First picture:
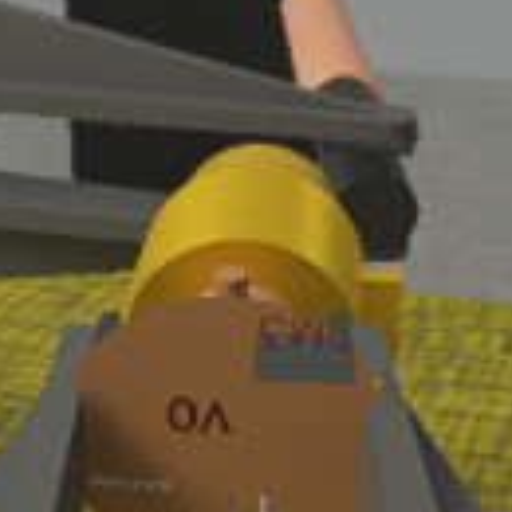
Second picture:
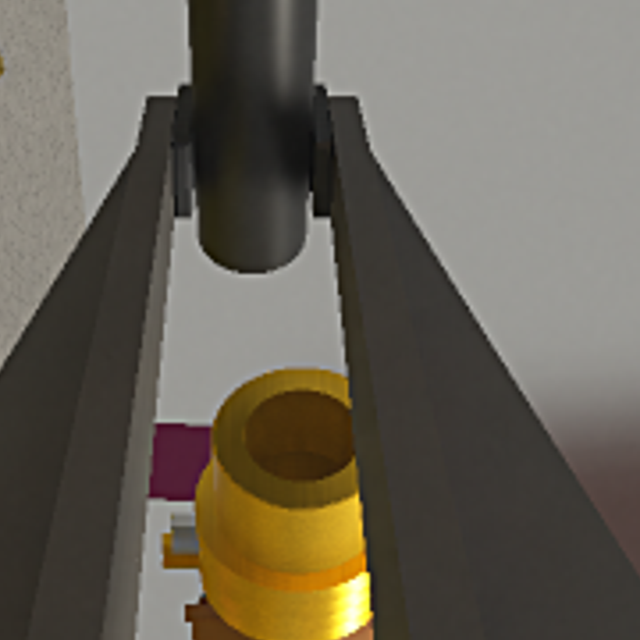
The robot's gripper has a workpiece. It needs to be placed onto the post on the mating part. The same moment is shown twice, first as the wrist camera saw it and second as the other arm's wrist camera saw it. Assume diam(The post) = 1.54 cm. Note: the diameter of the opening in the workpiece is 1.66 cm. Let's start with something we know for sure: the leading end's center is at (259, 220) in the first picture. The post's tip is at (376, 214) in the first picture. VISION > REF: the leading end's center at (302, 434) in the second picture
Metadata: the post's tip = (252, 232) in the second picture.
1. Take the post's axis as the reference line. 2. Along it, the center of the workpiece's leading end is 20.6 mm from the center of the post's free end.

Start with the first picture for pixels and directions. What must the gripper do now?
Swing the workpiece's rear end 4.4° to the right, pivoting on its leading end. Move the workpiece 19 mm to the right and 11 mm away from the viewer. Then slide it straight on.
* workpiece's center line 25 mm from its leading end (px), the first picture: (250, 286)
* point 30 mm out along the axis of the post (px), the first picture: (398, 285)
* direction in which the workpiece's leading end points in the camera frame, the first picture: [0.08, -0.26, 0.96]
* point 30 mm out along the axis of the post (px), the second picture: (251, 351)
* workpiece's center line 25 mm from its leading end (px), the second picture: (298, 520)
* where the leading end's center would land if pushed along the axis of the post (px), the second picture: (308, 355)
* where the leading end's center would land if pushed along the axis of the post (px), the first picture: (256, 175)
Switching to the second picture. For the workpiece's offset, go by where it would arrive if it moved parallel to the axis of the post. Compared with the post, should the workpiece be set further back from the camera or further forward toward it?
Further back
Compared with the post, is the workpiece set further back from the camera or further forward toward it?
Further forward
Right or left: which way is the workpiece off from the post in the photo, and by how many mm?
Right, 8 mm
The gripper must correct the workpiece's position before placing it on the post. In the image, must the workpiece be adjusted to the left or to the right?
To the left
